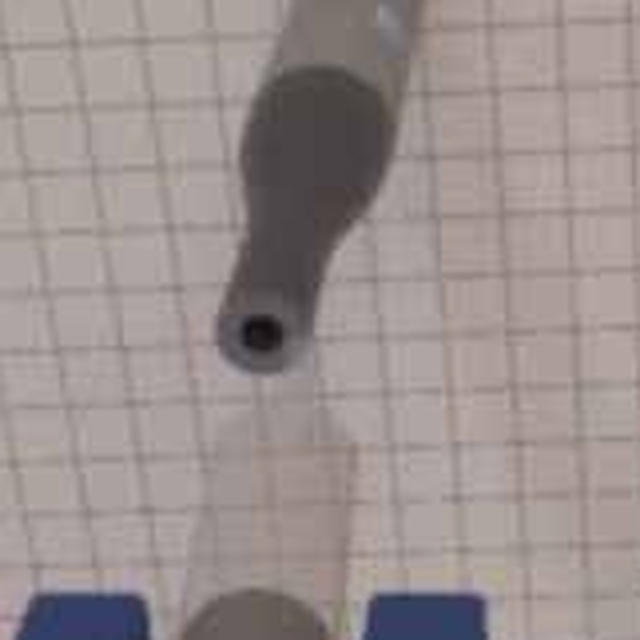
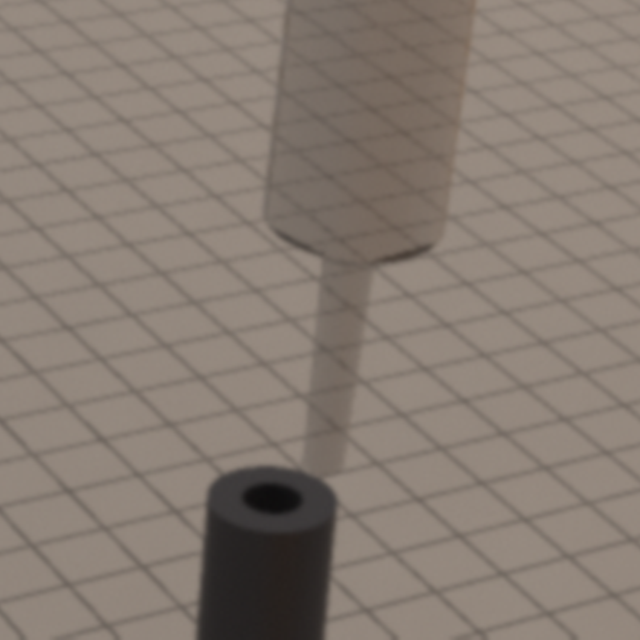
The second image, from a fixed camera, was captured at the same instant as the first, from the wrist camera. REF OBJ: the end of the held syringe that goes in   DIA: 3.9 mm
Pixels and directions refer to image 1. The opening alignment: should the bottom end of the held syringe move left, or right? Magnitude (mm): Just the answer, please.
4 mm left
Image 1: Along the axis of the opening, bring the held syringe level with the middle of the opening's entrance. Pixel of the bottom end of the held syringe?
(307, 323)
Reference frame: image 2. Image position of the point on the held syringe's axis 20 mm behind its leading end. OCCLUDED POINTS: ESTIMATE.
(351, 233)
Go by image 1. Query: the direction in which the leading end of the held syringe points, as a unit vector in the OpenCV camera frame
[-0.05, -0.41, 0.91]
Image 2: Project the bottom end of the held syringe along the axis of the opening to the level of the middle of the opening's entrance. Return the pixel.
(317, 526)
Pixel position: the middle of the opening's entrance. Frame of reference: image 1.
(261, 334)
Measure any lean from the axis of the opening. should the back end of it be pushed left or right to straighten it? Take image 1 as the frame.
left
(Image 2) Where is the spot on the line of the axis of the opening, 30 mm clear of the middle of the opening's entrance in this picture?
(302, 146)
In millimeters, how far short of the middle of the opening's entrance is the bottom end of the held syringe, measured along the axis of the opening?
5 mm
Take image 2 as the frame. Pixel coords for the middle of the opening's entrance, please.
(272, 498)
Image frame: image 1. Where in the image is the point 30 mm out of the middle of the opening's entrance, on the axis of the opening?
(214, 493)
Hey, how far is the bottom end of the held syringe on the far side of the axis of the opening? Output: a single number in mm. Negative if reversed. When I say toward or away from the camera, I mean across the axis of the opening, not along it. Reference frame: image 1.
-3
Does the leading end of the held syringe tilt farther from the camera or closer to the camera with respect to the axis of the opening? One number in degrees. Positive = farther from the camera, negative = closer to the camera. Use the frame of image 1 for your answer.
1
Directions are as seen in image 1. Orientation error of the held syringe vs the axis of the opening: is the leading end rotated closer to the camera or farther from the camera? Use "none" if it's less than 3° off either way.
none
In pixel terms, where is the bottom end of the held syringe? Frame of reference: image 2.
(323, 465)
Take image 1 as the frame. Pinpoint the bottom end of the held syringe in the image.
(301, 348)
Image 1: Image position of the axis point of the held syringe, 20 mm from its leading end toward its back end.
(286, 453)
